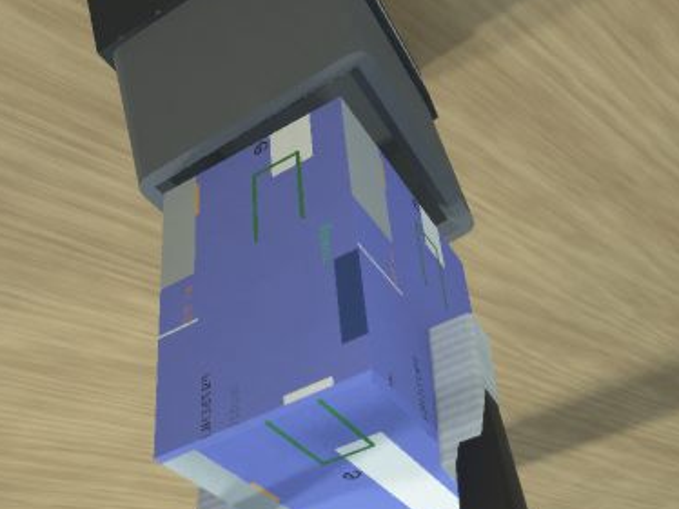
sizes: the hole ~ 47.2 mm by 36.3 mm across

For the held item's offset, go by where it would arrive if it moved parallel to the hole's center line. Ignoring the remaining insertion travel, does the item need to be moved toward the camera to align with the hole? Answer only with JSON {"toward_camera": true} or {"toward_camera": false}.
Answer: {"toward_camera": false}
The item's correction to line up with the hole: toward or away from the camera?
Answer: Away
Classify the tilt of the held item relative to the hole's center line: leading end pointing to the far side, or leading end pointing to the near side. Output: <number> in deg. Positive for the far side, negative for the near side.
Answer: 6.4
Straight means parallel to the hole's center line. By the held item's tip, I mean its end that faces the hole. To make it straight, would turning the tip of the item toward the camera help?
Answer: Yes
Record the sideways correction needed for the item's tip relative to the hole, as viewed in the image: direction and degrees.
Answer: Left, 8.8°
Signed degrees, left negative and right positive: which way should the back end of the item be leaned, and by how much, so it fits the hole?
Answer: +8.8°
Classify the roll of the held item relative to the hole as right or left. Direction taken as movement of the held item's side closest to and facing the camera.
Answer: left
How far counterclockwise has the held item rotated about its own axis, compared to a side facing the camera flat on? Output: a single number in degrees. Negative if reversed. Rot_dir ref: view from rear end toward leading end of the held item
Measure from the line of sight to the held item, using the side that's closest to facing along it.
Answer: 28.3
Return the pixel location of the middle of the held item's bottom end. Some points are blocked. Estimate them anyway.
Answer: [323, 227]
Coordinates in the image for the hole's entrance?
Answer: [323, 209]
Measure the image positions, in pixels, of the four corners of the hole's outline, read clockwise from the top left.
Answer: [170, 187], [352, 79], [450, 227], [302, 304]
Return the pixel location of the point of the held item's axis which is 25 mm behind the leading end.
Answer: [333, 335]
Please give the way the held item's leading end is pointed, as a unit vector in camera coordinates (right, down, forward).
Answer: [-0.10, -0.84, 0.53]
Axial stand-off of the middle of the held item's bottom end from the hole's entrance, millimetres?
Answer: 7 mm
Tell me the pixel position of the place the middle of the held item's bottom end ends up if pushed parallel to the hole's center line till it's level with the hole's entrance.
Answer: [314, 198]
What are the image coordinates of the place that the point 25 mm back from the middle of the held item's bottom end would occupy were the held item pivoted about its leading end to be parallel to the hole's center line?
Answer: [358, 338]
